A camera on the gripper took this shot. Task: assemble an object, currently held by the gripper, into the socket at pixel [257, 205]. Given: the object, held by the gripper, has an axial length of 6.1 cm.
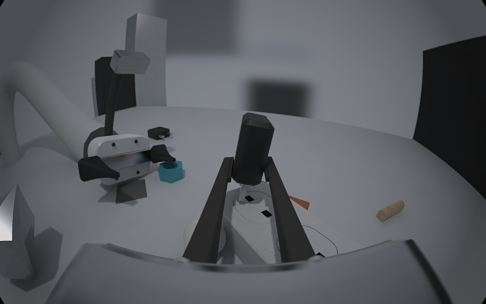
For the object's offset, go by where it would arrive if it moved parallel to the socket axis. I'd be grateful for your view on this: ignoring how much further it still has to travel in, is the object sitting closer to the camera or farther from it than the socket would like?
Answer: farther
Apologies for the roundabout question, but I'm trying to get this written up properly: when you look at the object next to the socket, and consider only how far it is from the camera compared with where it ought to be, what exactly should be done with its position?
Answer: Move it closer to the camera
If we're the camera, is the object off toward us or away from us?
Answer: away from us
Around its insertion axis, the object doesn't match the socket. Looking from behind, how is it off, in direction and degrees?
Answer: Clockwise by 35°
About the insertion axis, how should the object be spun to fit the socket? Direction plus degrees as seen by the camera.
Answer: CCW 35°
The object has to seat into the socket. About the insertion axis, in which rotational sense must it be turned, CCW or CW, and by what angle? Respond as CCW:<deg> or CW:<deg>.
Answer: CCW:35
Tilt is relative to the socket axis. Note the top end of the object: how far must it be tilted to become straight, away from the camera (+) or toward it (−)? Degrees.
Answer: -3°
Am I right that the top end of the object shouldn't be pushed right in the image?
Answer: Yes
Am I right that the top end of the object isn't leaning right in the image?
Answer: No
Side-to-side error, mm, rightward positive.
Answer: -13.3 mm
